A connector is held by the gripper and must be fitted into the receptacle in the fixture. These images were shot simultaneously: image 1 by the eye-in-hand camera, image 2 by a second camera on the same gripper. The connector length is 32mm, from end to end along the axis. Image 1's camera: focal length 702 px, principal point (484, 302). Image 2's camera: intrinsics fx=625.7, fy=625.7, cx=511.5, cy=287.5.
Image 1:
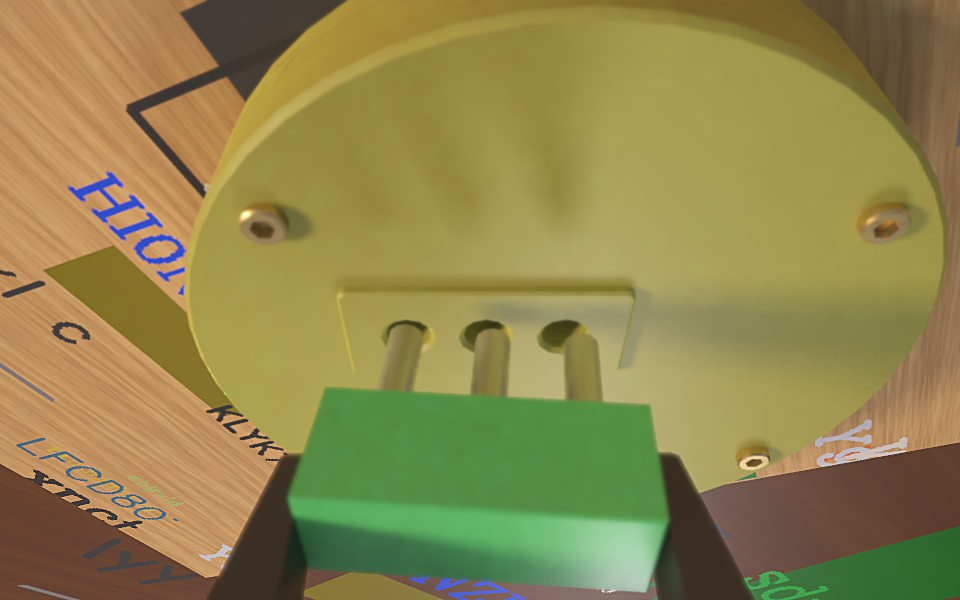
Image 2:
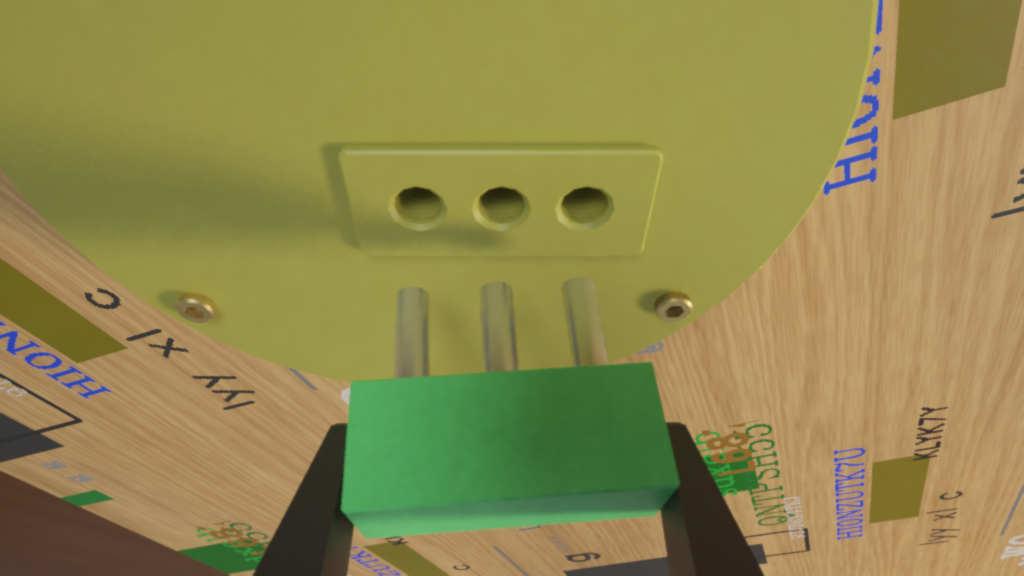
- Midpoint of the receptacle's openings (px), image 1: (486, 337)
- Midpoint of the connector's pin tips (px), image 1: (493, 341)
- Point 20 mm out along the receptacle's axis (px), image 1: (487, 451)
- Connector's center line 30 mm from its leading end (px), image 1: (477, 534)
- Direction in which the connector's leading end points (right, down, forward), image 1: [0.07, -0.63, 0.78]
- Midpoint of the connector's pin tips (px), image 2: (495, 290)
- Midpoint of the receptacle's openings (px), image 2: (501, 209)
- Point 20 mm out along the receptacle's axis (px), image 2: (500, 316)
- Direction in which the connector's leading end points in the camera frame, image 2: [-0.08, -0.83, 0.55]
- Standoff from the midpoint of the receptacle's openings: 8 mm
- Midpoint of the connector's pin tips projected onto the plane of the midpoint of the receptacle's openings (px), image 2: (496, 252)
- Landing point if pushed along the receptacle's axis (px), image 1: (492, 299)

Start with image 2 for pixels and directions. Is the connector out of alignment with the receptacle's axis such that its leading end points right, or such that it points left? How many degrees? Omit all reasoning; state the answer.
Left, 4.3°

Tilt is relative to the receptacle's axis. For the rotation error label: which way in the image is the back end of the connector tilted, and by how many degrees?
Right, 4.3°

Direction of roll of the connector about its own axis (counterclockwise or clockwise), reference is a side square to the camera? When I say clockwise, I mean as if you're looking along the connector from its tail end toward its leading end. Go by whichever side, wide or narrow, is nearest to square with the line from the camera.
Clockwise

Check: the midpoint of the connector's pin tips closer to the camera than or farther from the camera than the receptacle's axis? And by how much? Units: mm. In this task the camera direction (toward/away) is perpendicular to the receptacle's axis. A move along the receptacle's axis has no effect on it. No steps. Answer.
Farther, 9 mm

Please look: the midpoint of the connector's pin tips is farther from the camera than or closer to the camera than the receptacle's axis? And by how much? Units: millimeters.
Farther, 9 mm

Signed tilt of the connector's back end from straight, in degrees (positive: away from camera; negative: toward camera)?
+8.6°

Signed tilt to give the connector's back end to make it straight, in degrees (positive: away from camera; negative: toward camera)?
-8.6°
